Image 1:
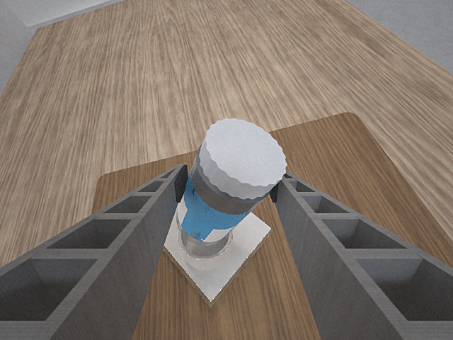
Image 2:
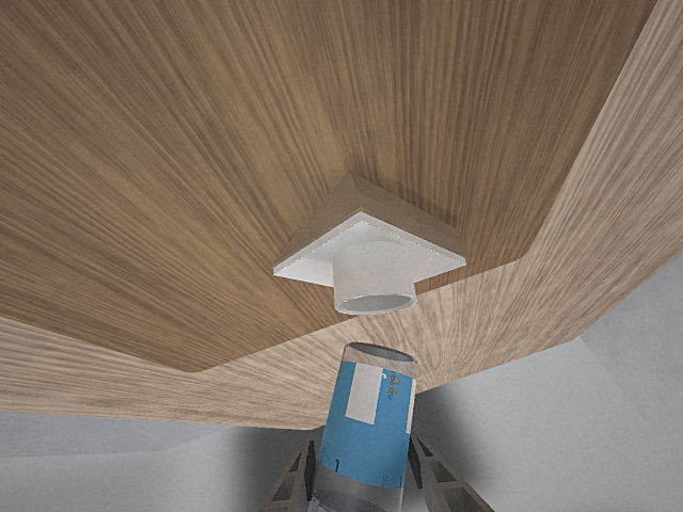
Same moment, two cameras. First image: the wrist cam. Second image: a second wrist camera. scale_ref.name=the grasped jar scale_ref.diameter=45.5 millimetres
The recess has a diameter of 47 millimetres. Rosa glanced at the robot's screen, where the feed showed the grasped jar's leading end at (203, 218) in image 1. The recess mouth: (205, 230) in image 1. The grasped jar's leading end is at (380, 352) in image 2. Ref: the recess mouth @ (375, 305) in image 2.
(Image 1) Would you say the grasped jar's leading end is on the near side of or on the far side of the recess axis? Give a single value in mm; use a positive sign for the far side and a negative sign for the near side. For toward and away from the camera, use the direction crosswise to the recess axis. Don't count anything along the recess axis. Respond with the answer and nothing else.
-2.3

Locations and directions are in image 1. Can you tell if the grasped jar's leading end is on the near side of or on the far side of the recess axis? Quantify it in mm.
near side, 2.3 mm
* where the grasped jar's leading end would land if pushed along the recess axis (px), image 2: (375, 305)
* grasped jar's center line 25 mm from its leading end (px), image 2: (373, 396)

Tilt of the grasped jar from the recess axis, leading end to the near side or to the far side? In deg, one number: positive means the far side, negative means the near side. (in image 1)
6

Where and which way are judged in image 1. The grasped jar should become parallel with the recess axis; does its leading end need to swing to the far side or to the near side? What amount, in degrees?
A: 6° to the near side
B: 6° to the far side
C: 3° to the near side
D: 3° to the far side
A
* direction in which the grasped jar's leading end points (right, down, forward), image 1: [-0.34, 0.58, 0.75]
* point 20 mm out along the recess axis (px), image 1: (204, 220)
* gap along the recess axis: 29.7 mm

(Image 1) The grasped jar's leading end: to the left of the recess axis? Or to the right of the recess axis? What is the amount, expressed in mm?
left, 0.4 mm

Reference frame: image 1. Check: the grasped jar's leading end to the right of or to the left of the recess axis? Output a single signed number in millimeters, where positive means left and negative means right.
0.4
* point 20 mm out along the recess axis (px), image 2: (378, 336)

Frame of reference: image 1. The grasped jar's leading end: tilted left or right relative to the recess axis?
left
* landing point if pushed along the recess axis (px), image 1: (205, 232)
